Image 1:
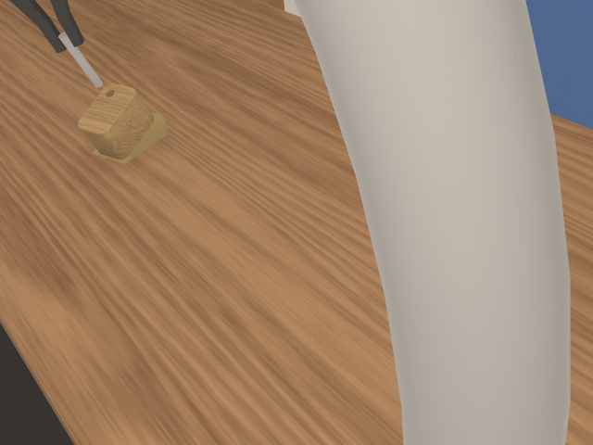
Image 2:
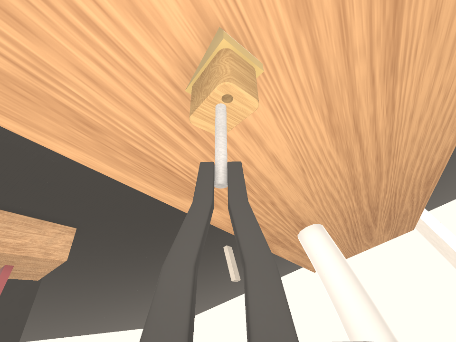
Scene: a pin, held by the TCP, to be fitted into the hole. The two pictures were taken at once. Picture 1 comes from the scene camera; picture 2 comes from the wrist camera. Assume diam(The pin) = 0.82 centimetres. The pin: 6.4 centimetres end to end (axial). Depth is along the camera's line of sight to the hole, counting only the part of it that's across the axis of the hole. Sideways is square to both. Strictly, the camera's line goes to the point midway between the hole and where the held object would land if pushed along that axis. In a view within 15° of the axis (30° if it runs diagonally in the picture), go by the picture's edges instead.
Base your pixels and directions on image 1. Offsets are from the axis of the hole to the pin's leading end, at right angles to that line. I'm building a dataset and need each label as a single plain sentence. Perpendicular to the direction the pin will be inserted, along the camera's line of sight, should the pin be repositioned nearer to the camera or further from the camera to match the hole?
It should be repositioned nearer to the camera.
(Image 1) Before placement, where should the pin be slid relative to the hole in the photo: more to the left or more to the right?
It should be slid more to the right.
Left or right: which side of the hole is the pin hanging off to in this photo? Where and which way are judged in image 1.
left
